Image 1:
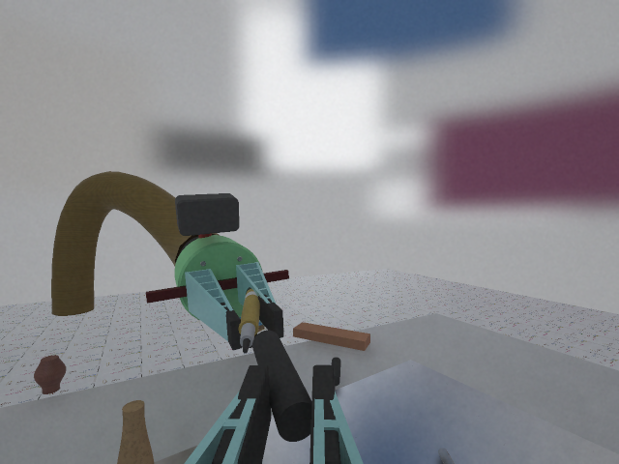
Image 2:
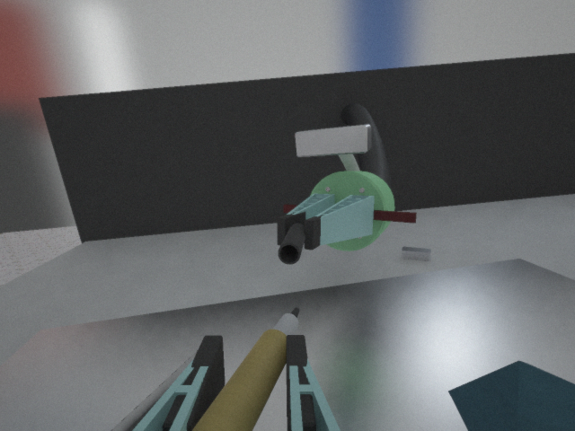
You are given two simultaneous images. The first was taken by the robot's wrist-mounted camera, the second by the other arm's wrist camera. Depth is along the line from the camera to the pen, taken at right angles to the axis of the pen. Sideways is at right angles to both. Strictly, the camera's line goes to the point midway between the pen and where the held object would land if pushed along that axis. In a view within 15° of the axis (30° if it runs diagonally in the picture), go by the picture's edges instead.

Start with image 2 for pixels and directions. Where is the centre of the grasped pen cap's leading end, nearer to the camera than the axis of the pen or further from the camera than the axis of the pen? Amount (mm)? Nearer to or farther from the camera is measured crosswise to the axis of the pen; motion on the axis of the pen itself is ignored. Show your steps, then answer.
Image 2: leading end at [289, 253], pen at [297, 310]
Image 1: leading end at [266, 343], pen at [245, 351]
Let g be the gap along the axis, d the offset away from image 2's camera, and s the offset to the right in image 2
s ≈ -19.9 mm
In image 2 it looks 21.8 mm out along the axis: 0.54 g - 0.83 d - 0.12 s = 21.8
In image 1 it looks -4.1 mm out along the axis: 0.5 g + 0.59 d + 0.64 s = -4.1
Solving: g = 25.4 mm, d = -6.9 mm
Final answer: Nearer, 6.9 mm
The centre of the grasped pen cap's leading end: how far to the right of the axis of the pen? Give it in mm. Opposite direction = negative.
-19.9
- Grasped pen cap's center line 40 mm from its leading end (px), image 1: [289, 401]
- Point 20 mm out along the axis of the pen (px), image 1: [242, 373]
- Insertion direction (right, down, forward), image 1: [-0.12, -0.16, 0.98]
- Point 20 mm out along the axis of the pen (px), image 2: [308, 291]
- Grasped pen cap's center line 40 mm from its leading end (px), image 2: [296, 235]
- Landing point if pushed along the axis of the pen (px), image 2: [271, 270]
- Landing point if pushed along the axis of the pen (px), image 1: [266, 318]
